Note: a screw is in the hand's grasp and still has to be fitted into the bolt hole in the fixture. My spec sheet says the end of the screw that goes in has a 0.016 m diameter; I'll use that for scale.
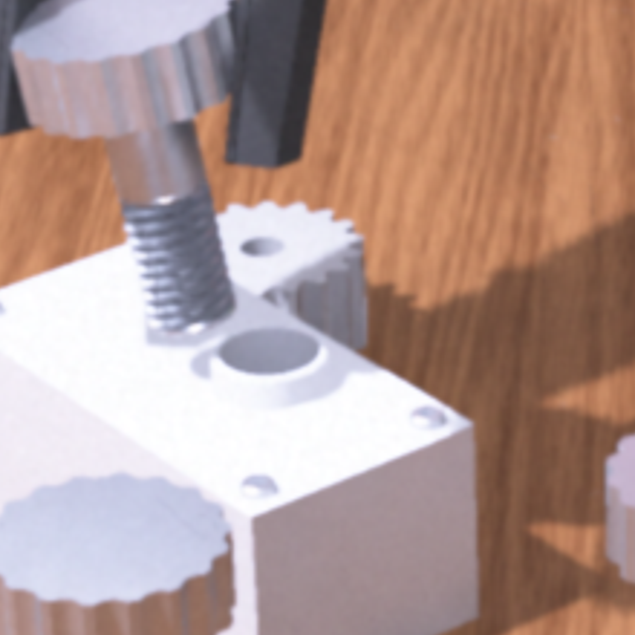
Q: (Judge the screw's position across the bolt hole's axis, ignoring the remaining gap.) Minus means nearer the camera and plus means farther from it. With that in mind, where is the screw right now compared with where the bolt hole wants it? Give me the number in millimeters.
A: +4.7 mm
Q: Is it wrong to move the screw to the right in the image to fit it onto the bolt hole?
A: No
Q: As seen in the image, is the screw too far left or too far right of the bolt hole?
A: Too far left
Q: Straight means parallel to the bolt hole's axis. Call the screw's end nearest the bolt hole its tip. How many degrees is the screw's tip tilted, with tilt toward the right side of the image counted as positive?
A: 8.9°
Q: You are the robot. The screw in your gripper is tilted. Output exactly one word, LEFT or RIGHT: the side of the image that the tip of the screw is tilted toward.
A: RIGHT
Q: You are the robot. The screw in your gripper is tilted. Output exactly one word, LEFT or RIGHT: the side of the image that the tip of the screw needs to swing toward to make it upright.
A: LEFT
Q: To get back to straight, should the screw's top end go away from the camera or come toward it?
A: Toward
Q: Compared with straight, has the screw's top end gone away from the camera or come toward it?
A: Away
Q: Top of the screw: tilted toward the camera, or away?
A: Away
